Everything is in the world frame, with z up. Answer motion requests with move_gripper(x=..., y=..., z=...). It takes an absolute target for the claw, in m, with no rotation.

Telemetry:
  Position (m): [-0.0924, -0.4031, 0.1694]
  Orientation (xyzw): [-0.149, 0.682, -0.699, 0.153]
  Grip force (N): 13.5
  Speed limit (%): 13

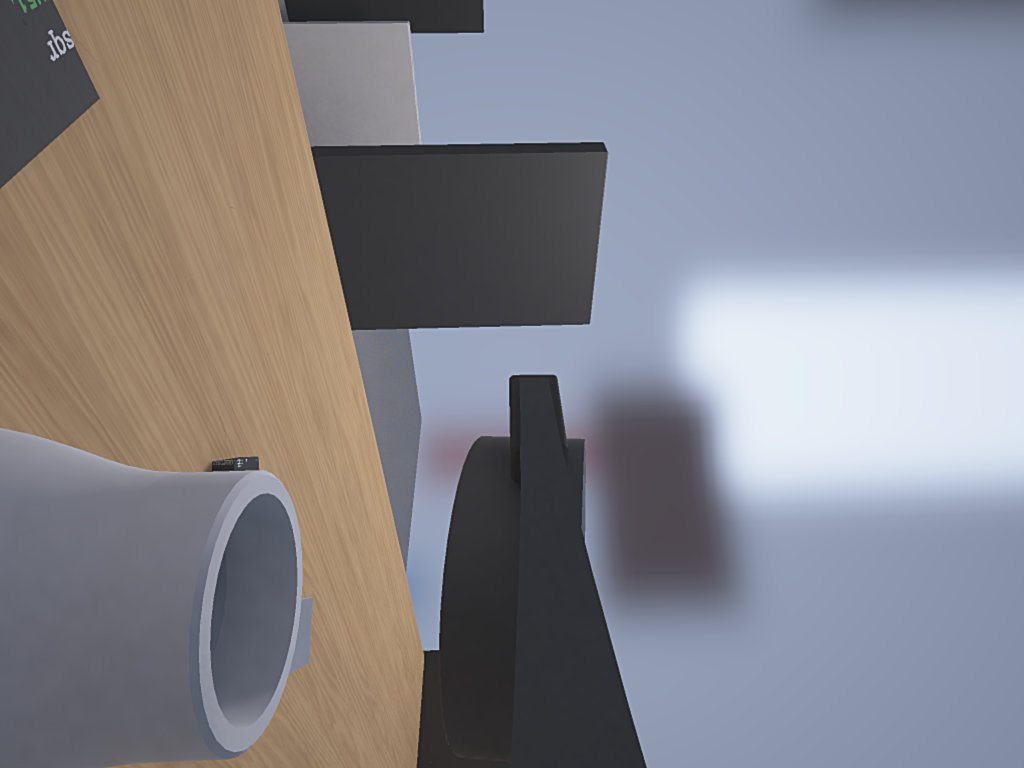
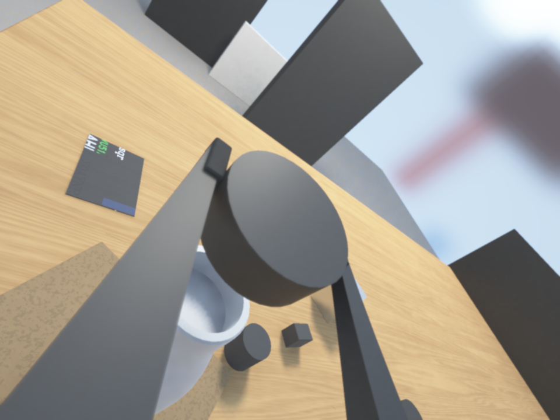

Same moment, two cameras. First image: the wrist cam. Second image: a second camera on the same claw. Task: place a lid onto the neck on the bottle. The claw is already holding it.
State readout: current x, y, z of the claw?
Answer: [-0.0924, -0.4031, 0.1694]
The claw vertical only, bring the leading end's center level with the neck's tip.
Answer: move_gripper(x=-0.0924, y=-0.4031, z=0.1367)
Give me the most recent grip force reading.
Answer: 13.5 N
